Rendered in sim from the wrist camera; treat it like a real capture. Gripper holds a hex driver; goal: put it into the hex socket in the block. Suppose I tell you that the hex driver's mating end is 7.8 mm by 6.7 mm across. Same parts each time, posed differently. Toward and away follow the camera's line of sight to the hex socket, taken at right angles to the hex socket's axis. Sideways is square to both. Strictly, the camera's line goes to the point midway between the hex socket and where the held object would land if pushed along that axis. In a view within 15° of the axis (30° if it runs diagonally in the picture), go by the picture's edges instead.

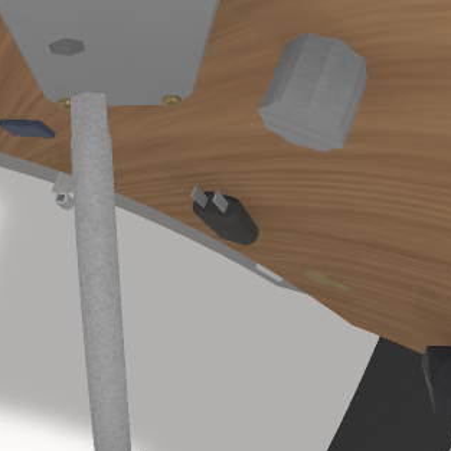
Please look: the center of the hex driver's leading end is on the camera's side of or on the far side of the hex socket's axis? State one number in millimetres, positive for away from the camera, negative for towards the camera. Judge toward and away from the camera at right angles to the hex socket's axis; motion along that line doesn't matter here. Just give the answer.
-3.6

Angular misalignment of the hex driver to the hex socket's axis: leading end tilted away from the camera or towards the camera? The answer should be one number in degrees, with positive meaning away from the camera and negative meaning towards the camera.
+1
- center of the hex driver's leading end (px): (88, 97)
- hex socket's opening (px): (67, 47)

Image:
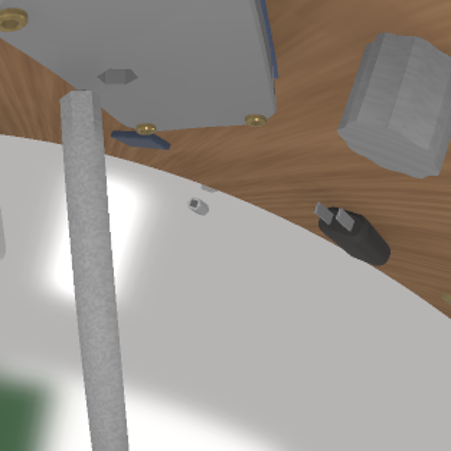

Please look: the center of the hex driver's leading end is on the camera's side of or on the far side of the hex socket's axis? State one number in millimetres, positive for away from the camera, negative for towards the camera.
-0.6

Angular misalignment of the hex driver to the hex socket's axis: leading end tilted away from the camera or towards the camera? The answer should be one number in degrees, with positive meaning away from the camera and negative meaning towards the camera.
0
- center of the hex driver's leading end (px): (80, 96)
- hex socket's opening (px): (117, 76)

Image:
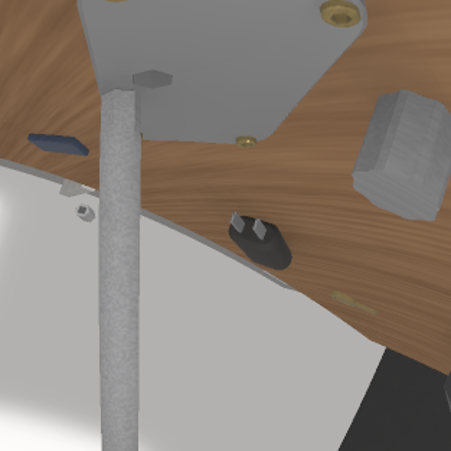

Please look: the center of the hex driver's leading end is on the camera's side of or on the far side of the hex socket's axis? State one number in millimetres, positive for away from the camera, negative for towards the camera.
+6.7

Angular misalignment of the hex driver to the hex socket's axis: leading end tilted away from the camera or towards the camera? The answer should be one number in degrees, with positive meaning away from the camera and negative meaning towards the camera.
0
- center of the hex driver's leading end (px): (121, 95)
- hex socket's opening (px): (152, 79)

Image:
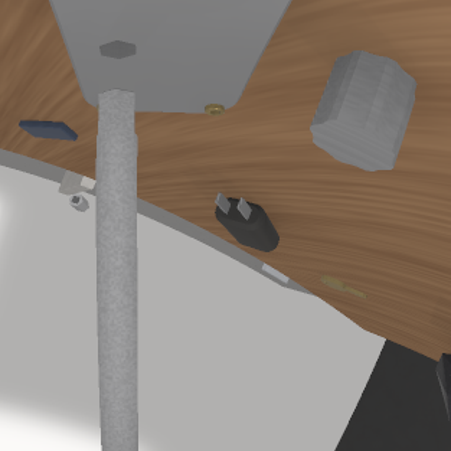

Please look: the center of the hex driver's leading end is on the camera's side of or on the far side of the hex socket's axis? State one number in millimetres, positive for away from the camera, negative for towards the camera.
0.0

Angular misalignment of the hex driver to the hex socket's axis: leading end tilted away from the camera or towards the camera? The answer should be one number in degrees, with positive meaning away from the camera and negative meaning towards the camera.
0
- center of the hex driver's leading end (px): (117, 95)
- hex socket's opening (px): (118, 49)

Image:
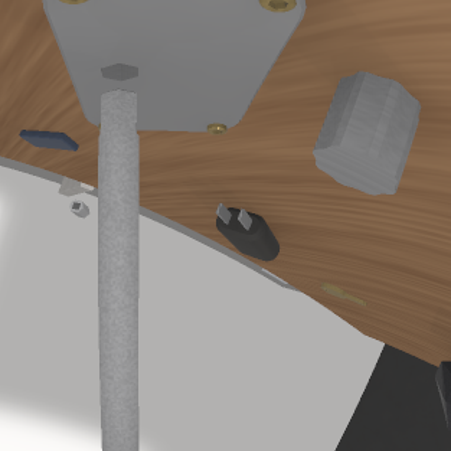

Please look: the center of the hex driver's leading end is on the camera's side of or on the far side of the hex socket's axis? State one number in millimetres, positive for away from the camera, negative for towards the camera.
+0.2

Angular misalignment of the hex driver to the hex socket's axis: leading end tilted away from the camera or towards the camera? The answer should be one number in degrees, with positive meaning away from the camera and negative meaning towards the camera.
0
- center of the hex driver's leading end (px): (119, 95)
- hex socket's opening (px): (120, 72)

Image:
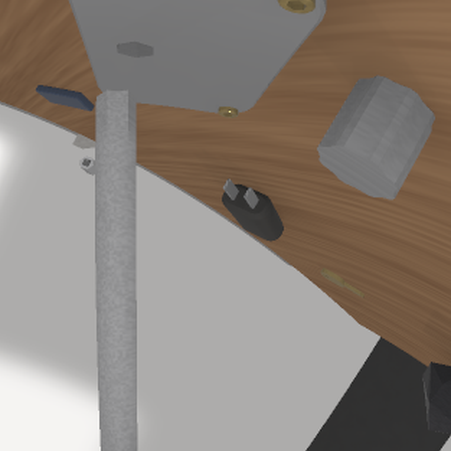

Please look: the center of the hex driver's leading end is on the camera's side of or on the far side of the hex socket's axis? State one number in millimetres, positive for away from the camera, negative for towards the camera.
+0.3

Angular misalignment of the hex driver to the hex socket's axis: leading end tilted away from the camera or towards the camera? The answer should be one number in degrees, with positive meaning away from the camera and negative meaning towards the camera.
+6
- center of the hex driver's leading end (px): (116, 95)
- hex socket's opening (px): (135, 49)

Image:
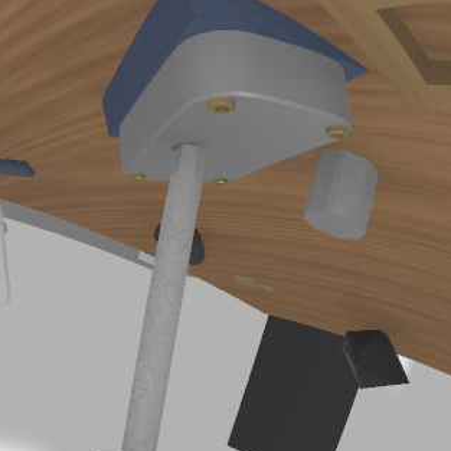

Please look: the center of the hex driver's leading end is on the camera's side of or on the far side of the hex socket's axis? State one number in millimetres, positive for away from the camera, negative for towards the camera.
-0.8

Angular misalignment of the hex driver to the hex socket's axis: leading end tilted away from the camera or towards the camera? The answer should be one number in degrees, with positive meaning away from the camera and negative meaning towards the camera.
+17
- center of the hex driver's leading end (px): (191, 150)
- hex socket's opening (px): (186, 147)

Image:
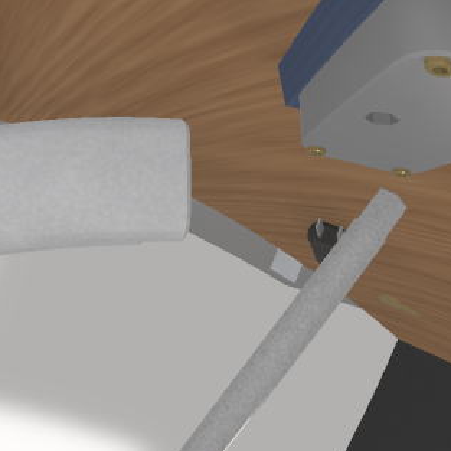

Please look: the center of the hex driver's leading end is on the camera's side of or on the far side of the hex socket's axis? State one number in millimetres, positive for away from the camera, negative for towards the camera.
-3.0
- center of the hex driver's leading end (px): (392, 199)
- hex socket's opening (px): (381, 119)
